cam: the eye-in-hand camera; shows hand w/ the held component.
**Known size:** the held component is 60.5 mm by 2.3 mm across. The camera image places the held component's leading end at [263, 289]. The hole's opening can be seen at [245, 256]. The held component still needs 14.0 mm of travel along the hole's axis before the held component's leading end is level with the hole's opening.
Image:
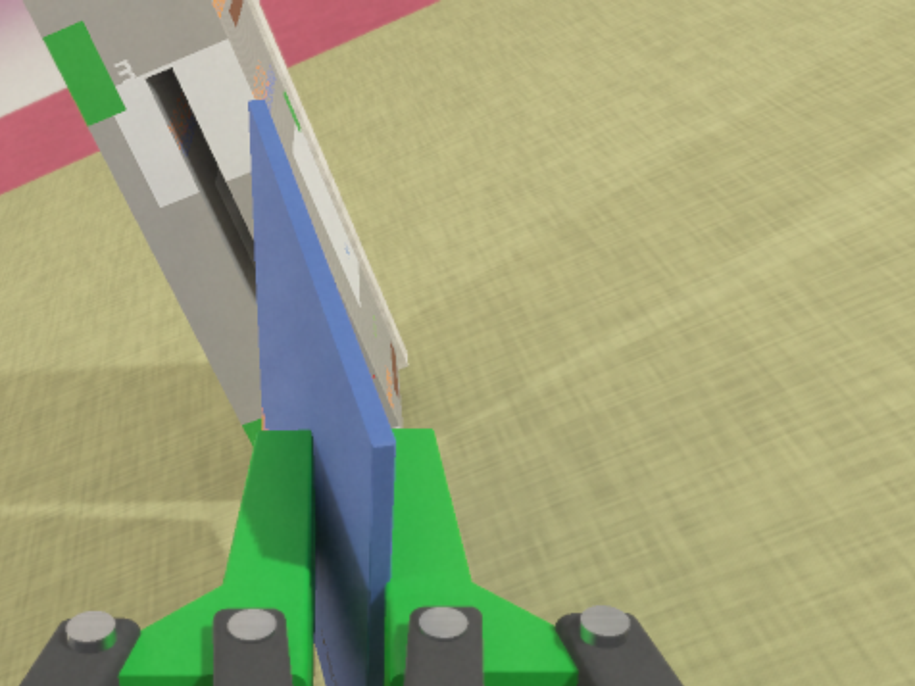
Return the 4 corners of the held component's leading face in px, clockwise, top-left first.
[247, 102], [264, 100], [276, 442], [263, 444]
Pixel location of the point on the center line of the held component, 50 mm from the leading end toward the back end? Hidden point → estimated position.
[330, 508]
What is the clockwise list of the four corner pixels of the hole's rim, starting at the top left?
[144, 78], [172, 66], [333, 410], [308, 418]
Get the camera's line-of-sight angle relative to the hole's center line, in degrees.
23.3°
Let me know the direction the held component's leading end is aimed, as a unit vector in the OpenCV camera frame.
[-0.20, -0.63, 0.75]
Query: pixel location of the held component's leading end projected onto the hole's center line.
[240, 293]
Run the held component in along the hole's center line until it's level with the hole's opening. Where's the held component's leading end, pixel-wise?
[267, 252]
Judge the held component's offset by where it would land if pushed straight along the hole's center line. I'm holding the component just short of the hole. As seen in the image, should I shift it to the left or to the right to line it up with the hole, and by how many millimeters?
To the left, 3.4 mm
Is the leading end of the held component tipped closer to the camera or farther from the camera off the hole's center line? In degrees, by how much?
closer, 6.3°
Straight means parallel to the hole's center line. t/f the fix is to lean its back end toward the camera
true
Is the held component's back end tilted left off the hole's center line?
no
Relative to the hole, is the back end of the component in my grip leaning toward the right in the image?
Yes
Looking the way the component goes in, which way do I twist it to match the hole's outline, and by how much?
Counterclockwise, 21.4°
